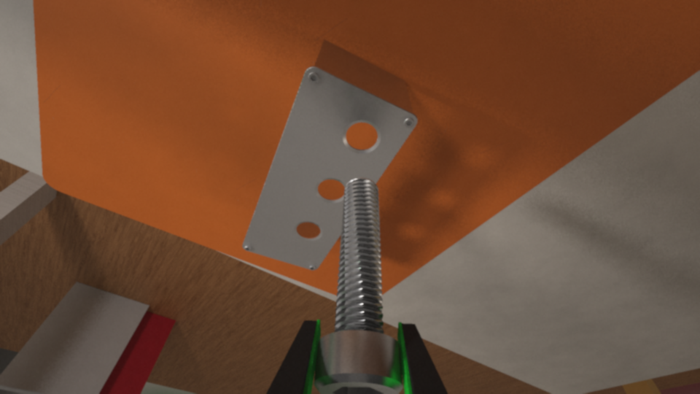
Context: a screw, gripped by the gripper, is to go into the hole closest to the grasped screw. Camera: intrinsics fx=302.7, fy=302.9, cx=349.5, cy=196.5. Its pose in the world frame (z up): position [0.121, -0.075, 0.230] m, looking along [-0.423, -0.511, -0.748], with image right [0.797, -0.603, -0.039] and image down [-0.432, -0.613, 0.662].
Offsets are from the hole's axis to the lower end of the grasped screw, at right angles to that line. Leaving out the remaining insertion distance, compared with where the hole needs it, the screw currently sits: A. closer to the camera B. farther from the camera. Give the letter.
B

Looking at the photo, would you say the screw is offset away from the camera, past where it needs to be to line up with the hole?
Yes

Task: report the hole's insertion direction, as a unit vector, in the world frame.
[0.00, 0.00, -1.00]

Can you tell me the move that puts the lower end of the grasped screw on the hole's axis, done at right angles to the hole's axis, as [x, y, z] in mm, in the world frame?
[8.2, 11.5, 0.0]

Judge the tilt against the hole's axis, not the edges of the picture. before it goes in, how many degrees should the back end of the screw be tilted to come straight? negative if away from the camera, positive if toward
+3°
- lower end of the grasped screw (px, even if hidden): (361, 189)
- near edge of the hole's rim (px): (361, 123)
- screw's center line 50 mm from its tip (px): (360, 263)
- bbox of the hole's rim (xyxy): [345, 123, 377, 151]
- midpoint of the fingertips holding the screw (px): (359, 328)
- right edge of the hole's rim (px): (377, 137)
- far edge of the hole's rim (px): (361, 151)
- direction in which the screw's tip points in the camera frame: [0.04, -0.71, 0.71]
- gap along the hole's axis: 34 mm
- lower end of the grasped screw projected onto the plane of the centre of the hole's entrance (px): (361, 156)
